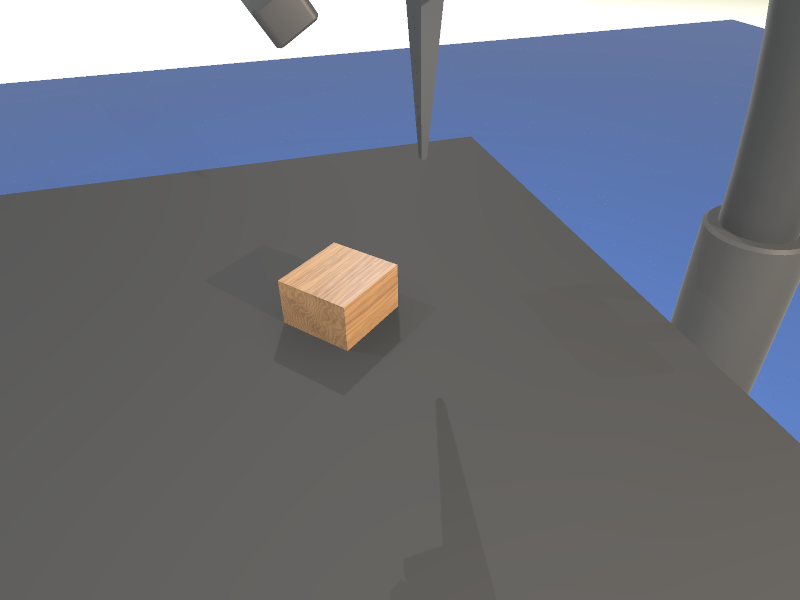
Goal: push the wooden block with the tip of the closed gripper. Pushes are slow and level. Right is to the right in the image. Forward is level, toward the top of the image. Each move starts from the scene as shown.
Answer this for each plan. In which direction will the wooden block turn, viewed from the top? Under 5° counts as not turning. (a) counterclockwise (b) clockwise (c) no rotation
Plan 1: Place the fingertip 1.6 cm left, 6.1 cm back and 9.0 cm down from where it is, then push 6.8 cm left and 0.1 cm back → b
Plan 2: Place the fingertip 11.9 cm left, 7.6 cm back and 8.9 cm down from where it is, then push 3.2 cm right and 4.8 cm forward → b
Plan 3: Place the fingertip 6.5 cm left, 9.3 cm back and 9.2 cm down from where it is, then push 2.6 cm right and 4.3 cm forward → a
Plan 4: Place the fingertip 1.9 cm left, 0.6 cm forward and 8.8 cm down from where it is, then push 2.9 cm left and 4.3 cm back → b
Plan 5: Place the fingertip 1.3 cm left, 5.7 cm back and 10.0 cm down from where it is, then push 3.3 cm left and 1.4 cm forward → c
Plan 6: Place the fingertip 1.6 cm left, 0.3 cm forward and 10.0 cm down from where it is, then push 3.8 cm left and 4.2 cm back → b
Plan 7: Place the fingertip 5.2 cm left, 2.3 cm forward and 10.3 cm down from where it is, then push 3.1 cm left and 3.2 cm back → a
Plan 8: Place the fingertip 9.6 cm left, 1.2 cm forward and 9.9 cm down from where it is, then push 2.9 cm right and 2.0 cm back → b
